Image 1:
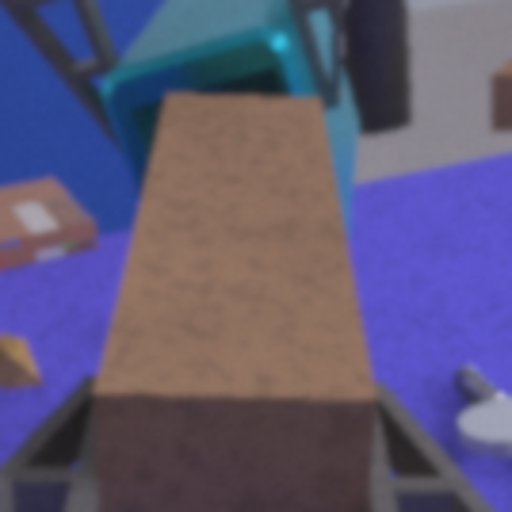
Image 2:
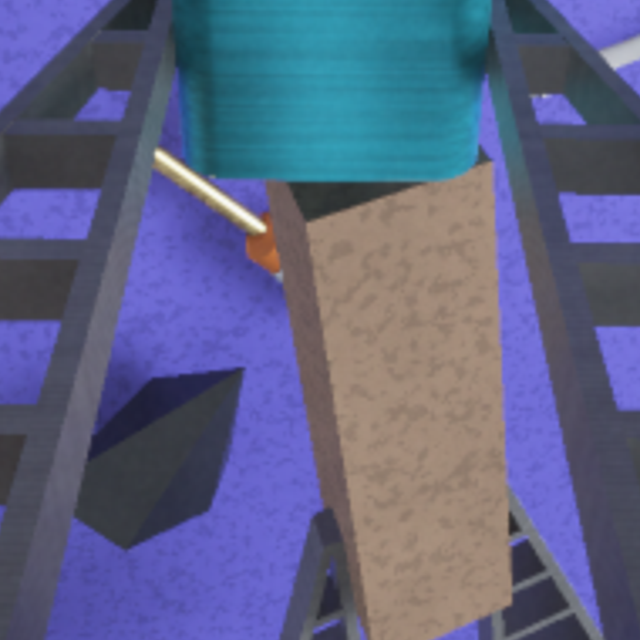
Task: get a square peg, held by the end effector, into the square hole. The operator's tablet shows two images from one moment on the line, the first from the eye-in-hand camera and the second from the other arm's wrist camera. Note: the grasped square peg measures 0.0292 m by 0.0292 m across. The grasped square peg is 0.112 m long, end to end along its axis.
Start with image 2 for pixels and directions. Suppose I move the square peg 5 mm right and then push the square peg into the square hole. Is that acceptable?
Not yet. That move goes the wrong way. Swing the square peg's tail end 7° left, pivoting on its tip. Twist it 20° counterclockwise, as seen from its tail end. Shift the square peg 5 mm left. Then slide it straight in.
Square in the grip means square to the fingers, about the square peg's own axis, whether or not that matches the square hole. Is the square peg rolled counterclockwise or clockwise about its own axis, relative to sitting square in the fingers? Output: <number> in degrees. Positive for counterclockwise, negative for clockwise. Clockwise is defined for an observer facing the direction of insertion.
0
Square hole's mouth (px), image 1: (225, 159)
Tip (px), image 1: (241, 169)
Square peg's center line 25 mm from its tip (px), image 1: (240, 216)
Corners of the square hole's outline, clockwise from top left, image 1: (128, 109), (274, 67), (318, 208), (180, 243)
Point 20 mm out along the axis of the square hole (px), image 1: (211, 196)
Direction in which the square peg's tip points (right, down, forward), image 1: [0.00, -0.46, 0.89]
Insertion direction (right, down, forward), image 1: [0.11, -0.48, 0.87]
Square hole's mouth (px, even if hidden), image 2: (335, 87)
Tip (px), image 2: (365, 133)
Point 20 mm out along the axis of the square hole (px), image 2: (334, 189)
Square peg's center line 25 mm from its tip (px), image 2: (379, 251)
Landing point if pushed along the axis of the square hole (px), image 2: (366, 87)
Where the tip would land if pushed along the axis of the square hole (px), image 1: (247, 153)
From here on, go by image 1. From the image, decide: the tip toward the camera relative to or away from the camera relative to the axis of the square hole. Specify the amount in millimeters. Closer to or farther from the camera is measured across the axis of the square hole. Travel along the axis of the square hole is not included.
Toward, 3 mm
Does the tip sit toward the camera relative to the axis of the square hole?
Yes
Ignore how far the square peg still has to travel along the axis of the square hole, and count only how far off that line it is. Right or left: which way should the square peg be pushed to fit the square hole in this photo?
It should be pushed to the left.
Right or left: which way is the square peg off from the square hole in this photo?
It's off to the right.
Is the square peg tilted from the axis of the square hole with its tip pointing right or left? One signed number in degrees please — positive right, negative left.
-5
